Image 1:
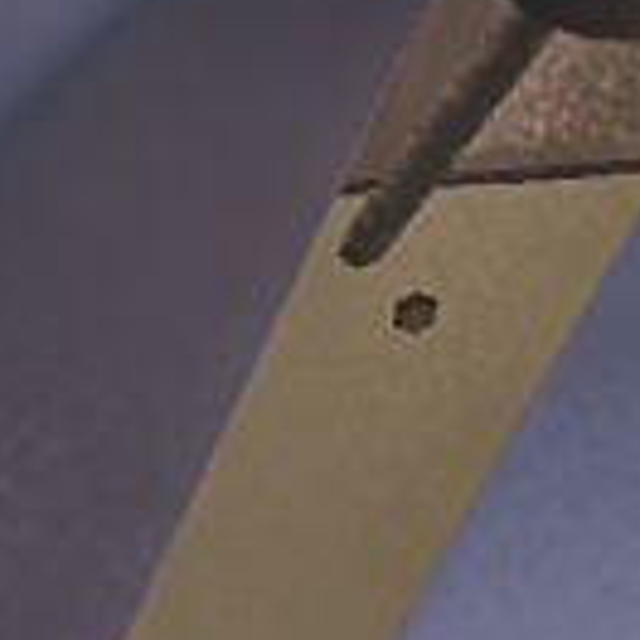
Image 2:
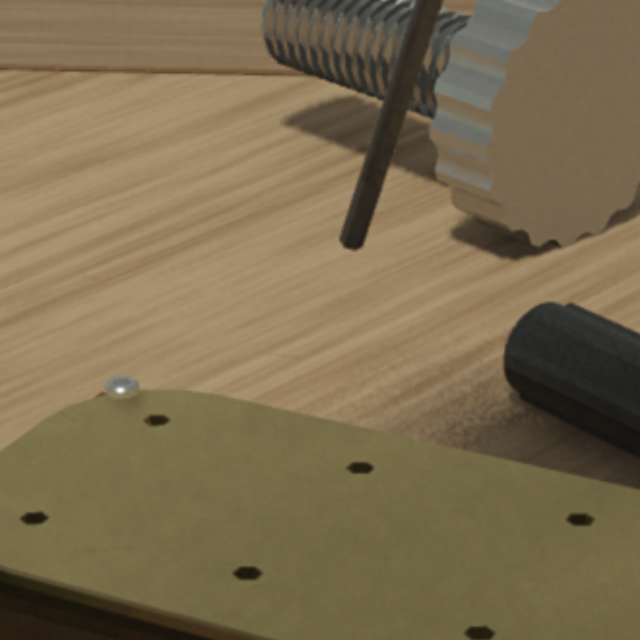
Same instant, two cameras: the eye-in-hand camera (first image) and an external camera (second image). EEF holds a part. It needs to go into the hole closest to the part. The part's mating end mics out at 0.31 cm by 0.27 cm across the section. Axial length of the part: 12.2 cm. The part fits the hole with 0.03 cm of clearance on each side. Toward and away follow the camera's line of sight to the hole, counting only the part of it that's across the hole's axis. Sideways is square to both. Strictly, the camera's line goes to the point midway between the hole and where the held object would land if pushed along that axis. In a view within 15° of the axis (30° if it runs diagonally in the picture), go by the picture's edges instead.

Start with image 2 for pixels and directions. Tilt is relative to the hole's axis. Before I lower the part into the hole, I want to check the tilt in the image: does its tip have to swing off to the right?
Yes
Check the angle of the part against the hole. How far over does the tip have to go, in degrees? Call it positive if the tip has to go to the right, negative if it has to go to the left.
+14°
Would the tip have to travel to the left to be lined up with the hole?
no
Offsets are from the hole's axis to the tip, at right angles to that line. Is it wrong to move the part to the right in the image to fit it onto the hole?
No
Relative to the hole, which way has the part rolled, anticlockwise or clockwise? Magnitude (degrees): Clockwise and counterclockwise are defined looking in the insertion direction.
Unclear from this view: probably between 17° clockwise and 16° anticlockwise. A closer look or another angle would help.
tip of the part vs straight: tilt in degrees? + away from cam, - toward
+13°
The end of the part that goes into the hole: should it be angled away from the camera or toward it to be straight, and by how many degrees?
Toward the camera, 13°
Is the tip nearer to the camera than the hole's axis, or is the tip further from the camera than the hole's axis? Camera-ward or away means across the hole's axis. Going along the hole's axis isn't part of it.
nearer
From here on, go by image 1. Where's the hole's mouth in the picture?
(415, 312)
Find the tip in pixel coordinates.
(360, 249)
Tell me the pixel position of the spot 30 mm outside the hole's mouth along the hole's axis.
(353, 190)
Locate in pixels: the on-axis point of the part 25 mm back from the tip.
(431, 152)
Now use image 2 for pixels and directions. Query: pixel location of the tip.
(350, 244)
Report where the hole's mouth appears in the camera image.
(360, 468)
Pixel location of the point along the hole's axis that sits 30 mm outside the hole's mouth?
(362, 253)
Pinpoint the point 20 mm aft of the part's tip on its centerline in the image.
(393, 110)
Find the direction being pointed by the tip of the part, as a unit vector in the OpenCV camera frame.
[-0.21, 0.77, 0.61]
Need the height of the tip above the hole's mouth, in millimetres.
34
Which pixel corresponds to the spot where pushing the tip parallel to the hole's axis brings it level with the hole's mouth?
(349, 489)
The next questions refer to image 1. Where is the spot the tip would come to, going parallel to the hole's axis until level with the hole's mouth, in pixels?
(430, 380)
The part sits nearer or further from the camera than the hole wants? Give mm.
Nearer, 6 mm.
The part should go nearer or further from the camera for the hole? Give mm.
Further, 6 mm.
